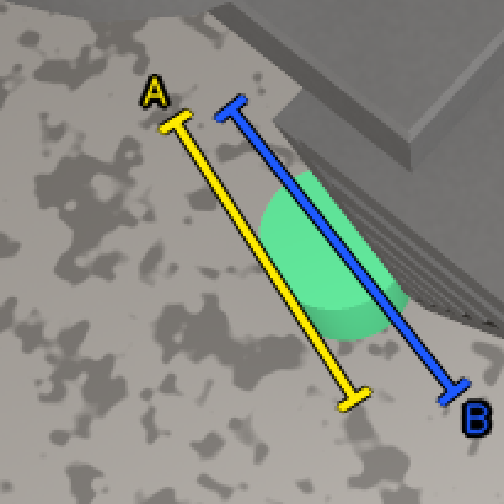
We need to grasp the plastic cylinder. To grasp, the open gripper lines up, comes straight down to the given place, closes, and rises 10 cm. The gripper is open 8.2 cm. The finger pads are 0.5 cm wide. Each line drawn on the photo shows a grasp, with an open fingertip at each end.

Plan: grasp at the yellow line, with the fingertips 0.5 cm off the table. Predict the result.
A finger catches its edge, and pushes it aside.
